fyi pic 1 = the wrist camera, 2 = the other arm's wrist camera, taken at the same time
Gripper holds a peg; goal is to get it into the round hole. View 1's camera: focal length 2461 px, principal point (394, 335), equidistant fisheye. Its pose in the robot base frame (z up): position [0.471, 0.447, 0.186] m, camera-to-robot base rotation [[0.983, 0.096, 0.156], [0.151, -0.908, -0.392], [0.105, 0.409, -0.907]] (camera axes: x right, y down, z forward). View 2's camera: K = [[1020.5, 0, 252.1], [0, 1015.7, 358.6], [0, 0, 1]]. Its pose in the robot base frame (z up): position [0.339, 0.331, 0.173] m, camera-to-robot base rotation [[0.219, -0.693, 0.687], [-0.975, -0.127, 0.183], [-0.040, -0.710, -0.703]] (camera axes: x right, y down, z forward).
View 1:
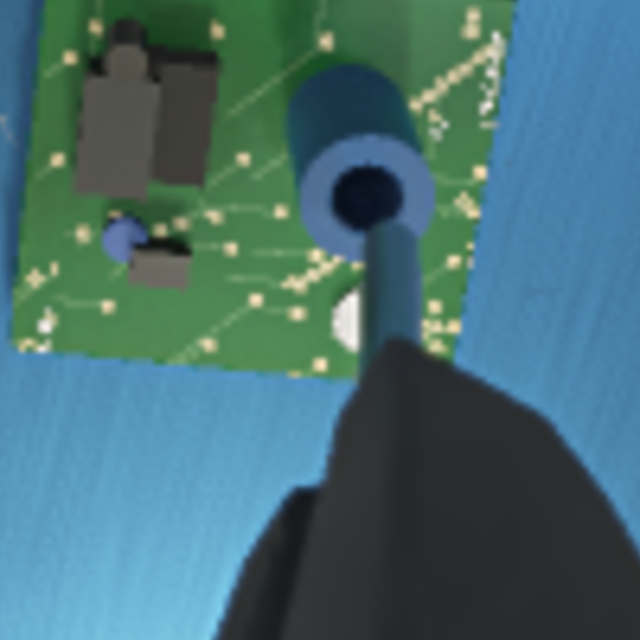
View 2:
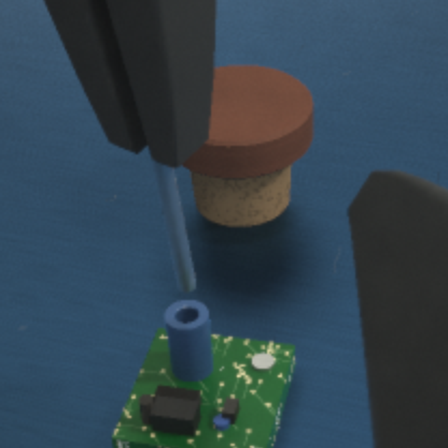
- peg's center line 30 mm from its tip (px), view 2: (165, 178)
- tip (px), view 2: (187, 285)
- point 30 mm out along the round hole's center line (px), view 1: (415, 380)
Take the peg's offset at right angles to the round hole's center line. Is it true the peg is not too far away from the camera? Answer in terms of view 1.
No
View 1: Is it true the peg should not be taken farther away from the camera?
Yes
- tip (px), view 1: (390, 248)
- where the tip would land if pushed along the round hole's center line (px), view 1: (379, 208)
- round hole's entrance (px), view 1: (367, 200)
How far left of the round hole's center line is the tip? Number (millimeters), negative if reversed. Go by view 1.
-1
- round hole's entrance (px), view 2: (186, 314)
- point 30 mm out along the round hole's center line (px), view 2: (173, 202)
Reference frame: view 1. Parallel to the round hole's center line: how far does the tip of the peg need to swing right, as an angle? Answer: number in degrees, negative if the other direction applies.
-5.2
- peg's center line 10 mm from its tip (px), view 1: (390, 301)
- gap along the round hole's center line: 8 mm
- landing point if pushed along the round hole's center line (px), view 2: (190, 311)
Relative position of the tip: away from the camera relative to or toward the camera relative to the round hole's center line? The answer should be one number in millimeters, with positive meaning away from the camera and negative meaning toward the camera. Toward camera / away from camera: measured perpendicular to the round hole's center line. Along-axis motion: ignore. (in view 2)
+1
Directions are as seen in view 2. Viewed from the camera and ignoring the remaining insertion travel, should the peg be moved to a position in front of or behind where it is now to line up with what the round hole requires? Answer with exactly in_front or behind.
in_front
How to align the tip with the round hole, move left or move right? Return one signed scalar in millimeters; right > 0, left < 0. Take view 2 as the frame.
-1
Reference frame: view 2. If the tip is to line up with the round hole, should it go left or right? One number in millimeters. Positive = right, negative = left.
-1
